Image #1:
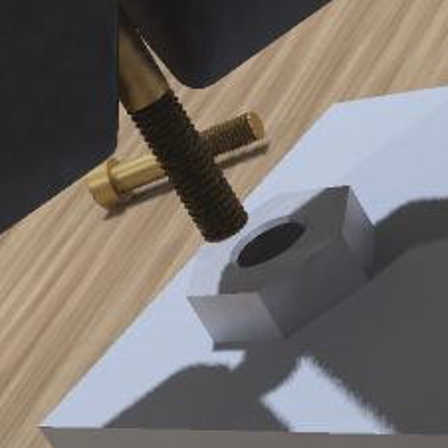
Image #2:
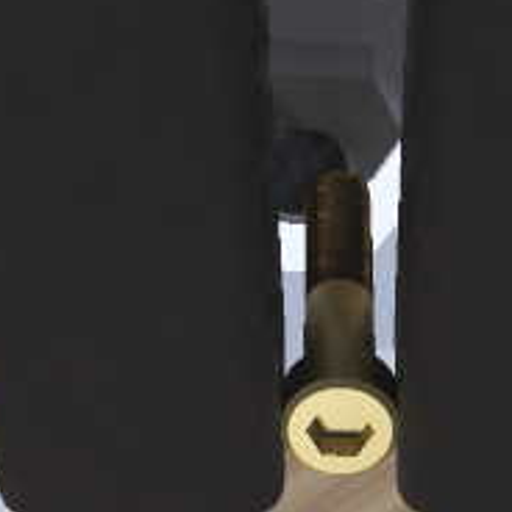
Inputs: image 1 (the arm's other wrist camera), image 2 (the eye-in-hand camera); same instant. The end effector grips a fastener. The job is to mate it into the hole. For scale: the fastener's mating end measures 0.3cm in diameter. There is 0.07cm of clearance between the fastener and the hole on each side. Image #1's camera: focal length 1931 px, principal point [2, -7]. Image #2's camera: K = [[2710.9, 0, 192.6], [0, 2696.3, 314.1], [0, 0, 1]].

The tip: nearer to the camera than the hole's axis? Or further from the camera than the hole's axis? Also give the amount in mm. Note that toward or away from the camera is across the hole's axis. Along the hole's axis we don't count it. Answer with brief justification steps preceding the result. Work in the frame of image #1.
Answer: Image #1: tip at [227, 229], hole at [268, 240]
Image #2: tip at [338, 197], hole at [299, 175]
Let g be the gap along the axis, d the offset away from image #1's camera, and s the offset to the right in image #1
s ≈ -1.7 mm
In image #1 it looks 1.7 mm out along the axis: 0.92 g + 0.39 d = 1.7
In image #2 it looks 1.0 mm out along the axis: 0.48 g + 0.85 d - 0.19 s = 1.0
Solving: g = 2.0 mm, d = -0.3 mm
Final answer: 0.3 mm nearer
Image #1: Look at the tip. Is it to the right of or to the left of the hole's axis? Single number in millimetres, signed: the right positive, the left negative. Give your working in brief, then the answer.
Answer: Tip at [227, 229], hole at [268, 240]
Gap along the axis ≈ 2.1 mm
Pushed straight in, it lands at [244, 257]
Its miss has a component of 28.8 px to the left
Scale that way ≈ 17.15 px/mm
Offset = 28.8 / 17.15 = 1.7 mm
Final answer: -1.7
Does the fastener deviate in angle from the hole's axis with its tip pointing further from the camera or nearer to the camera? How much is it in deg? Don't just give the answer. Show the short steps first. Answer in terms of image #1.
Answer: If it were straight, the fastener would be seen about 68° from end-on
It's seen about 68° from end-on
Its tail end leans 68 - 68 = 0°
Final answer: 0°
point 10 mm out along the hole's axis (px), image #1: [184, 101]
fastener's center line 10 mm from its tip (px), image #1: [141, 88]
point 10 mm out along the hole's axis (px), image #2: [297, 290]
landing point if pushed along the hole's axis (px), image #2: [338, 175]
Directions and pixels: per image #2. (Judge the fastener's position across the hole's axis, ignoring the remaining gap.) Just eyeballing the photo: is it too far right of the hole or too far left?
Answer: It's too far right.
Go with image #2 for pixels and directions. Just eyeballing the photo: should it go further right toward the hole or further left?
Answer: It should go further left.
